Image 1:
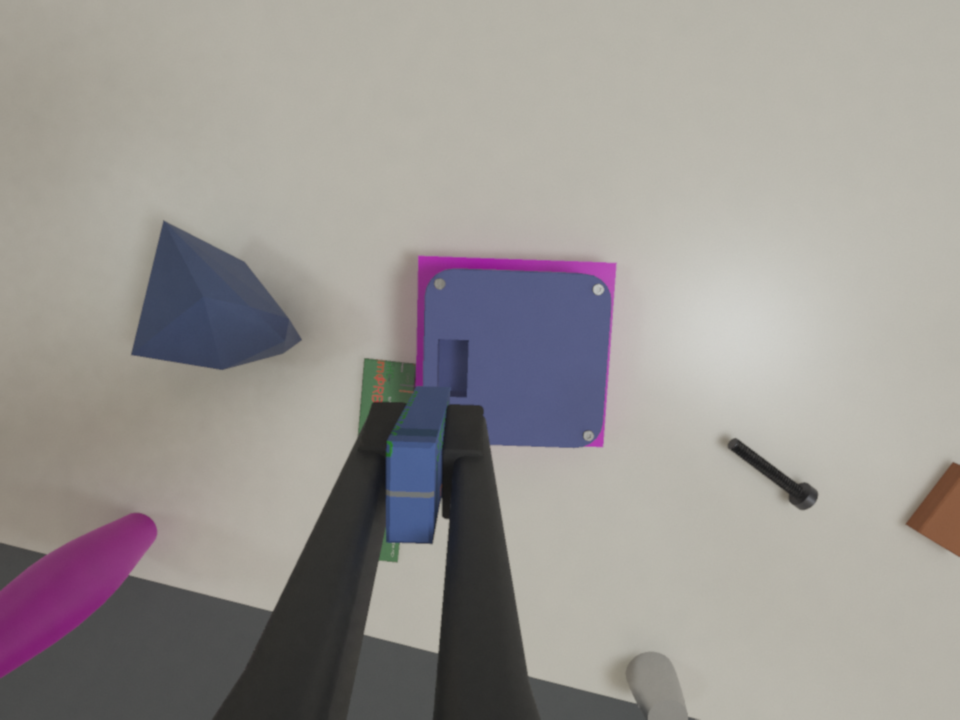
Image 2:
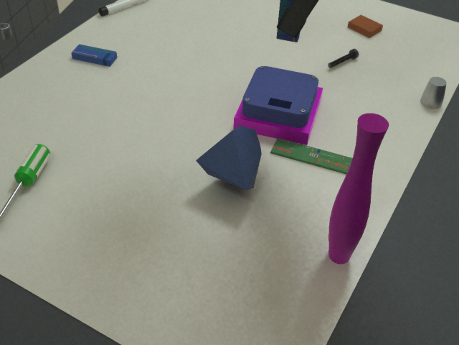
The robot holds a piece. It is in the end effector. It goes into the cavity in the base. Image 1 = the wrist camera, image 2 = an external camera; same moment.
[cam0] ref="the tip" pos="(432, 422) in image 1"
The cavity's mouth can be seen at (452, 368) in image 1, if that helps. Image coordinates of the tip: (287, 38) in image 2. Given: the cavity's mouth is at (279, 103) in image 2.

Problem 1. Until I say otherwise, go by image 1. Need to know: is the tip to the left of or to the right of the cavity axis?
Left
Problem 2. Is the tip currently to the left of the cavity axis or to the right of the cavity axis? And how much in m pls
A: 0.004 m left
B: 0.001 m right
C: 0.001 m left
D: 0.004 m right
C
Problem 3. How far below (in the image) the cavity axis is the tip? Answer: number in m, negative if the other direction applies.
0.001
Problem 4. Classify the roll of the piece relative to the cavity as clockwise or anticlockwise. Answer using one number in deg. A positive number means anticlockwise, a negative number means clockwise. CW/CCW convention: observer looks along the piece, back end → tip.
0
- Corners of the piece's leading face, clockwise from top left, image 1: (420, 388), (447, 389), (445, 455), (418, 454)
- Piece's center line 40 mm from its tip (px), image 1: (414, 479)
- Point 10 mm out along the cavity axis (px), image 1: (451, 373)
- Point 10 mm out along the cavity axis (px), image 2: (280, 94)
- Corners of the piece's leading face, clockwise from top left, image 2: (279, 35), (298, 38), (296, 42), (277, 39)
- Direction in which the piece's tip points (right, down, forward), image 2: [-0.03, 0.72, 0.69]
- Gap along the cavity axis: 0.072 m
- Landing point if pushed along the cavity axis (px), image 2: (280, 104)
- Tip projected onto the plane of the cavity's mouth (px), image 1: (448, 370)
